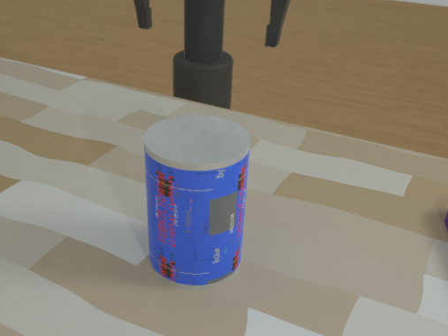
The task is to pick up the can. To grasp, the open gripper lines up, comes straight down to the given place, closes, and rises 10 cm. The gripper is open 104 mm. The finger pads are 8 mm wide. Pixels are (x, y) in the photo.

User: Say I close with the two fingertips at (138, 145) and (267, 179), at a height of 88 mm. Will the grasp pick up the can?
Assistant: Yes.
